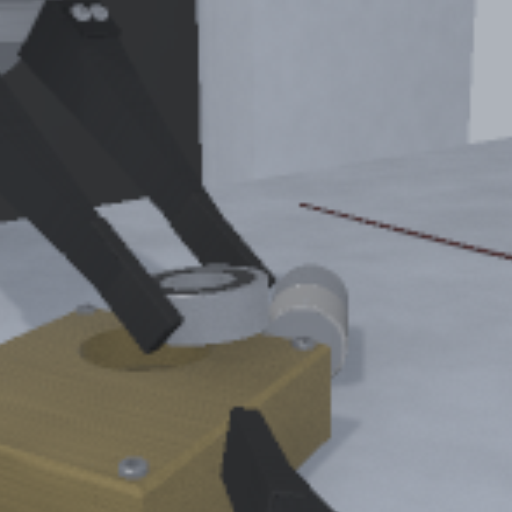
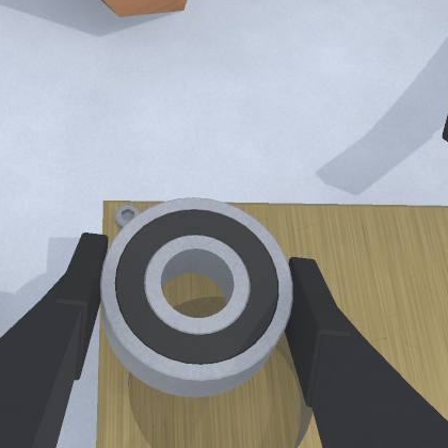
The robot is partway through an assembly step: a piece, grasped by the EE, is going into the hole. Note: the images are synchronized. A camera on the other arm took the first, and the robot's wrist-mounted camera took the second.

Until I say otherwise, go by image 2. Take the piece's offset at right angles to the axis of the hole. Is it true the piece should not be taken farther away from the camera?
Yes
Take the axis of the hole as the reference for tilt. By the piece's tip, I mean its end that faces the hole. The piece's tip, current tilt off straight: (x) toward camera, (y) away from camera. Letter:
y
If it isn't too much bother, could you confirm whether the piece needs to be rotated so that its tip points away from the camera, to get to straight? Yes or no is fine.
No
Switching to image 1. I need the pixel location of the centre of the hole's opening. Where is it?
(146, 346)
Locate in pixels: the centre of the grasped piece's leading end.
(200, 324)
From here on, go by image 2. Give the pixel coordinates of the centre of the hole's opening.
(221, 383)
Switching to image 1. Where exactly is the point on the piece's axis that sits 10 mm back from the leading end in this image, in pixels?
(197, 287)
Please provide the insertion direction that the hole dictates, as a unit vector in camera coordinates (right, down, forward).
[0.07, 0.96, 0.26]
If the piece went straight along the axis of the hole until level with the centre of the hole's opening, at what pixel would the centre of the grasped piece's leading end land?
(201, 347)
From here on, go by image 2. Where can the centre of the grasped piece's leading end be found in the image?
(192, 305)
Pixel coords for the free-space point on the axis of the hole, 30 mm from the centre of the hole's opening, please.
(245, 324)
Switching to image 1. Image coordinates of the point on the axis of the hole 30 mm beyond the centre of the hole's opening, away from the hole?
(140, 236)
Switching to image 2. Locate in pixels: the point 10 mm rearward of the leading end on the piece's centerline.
(196, 286)
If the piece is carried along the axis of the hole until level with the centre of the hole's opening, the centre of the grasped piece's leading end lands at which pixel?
(189, 317)
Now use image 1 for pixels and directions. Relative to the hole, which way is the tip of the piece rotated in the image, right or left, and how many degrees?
Right, 2 degrees
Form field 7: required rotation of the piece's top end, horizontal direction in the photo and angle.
Right, 2°
